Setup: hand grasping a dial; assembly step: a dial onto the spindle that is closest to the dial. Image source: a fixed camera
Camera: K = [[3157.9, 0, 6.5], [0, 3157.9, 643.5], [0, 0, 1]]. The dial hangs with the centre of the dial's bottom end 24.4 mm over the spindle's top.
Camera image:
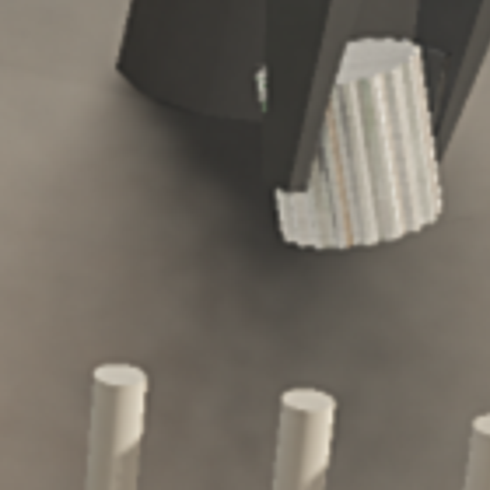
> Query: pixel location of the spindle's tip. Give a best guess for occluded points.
x=308, y=400

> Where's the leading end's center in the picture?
x=362, y=220

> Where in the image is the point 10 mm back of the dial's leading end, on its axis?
x=349, y=137

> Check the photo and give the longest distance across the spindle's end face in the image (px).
52

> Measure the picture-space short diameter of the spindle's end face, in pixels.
20

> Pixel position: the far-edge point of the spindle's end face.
x=309, y=390

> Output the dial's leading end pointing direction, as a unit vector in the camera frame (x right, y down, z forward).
[0.19, 0.89, 0.40]

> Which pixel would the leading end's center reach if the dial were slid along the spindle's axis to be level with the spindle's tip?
x=339, y=412

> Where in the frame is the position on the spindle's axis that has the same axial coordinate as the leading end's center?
x=329, y=209

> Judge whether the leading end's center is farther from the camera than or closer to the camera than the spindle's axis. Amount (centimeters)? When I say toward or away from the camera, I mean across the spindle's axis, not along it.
0.27 cm closer

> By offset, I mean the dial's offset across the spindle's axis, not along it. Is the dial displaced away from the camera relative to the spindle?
No

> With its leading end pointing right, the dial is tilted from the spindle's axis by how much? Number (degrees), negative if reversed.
+14

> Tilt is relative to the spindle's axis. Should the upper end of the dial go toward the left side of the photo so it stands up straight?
No

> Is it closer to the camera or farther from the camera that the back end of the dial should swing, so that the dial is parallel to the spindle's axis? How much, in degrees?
2° closer
